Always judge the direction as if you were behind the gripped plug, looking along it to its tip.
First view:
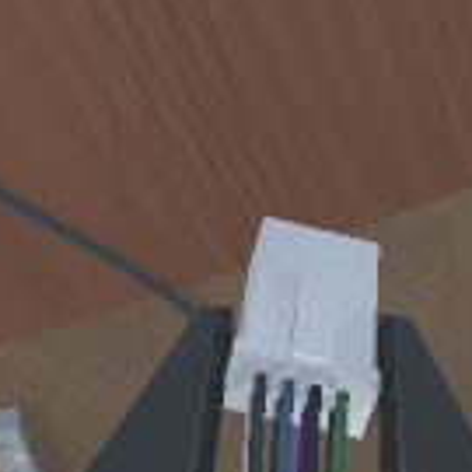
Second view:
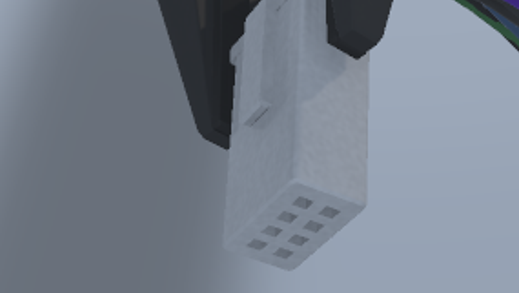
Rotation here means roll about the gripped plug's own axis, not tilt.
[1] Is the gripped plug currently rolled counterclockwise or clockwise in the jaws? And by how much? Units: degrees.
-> Clockwise, 12°

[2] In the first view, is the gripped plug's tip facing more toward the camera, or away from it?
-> Away
